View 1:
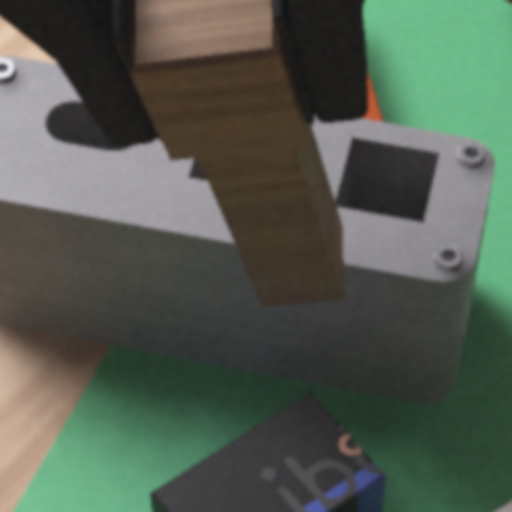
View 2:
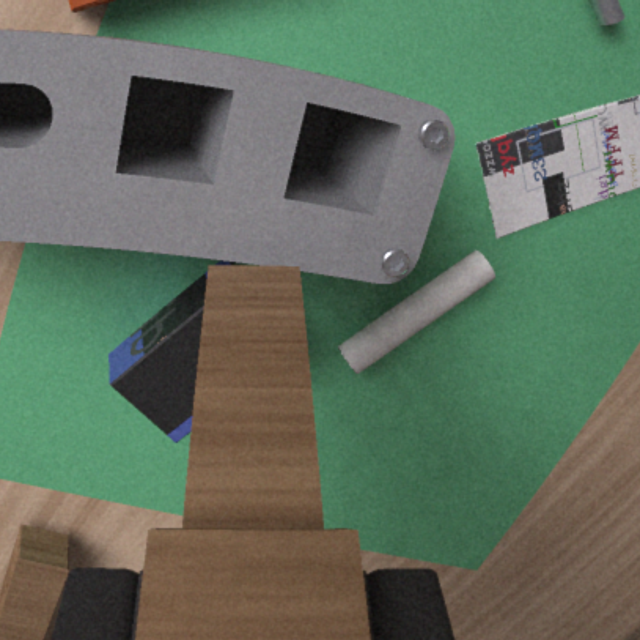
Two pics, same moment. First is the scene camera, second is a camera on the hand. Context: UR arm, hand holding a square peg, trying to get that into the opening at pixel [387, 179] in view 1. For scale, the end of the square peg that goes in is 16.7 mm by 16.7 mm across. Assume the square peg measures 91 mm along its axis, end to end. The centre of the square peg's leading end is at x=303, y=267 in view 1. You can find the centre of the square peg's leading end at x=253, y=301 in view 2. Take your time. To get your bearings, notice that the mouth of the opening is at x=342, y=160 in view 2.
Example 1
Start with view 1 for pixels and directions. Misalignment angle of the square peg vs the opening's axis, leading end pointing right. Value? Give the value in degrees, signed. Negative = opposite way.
10
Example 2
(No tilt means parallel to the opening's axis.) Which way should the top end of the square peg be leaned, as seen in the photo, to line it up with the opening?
Right
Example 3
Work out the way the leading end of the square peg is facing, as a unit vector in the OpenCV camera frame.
[0.17, 0.31, 0.94]
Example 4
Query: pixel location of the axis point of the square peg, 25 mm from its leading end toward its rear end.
x=280, y=206
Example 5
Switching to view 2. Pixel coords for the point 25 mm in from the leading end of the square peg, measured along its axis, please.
x=253, y=384
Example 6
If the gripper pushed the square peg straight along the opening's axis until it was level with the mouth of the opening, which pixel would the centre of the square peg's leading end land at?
x=249, y=293
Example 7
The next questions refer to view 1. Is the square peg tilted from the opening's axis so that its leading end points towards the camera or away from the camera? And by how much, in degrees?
10° away
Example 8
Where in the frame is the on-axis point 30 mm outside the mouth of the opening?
x=396, y=79
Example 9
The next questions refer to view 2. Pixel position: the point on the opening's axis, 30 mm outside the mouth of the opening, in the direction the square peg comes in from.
x=404, y=201
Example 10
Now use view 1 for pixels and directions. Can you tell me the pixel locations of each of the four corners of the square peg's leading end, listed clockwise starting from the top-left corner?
x=264, y=236, x=340, y=228, x=342, y=298, x=265, y=306
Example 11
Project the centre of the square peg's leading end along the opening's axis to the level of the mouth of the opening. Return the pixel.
x=302, y=280
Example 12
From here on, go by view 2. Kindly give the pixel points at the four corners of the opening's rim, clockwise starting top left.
x=306, y=102, x=401, y=125, x=375, y=216, x=283, y=198
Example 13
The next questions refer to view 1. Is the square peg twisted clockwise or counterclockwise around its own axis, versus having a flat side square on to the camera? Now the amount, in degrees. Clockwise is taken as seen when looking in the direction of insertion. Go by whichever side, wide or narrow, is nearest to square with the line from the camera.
17° clockwise
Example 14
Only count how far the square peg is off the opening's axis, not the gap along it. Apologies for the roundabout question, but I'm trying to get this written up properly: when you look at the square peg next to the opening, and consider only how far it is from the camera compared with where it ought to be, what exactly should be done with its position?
Move it farther from the camera
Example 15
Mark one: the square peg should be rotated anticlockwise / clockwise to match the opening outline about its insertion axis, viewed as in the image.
clockwise
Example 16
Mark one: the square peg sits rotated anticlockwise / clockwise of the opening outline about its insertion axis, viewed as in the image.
anticlockwise
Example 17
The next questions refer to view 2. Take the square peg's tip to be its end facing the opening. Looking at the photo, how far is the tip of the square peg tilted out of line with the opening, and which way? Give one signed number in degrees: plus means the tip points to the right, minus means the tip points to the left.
11°
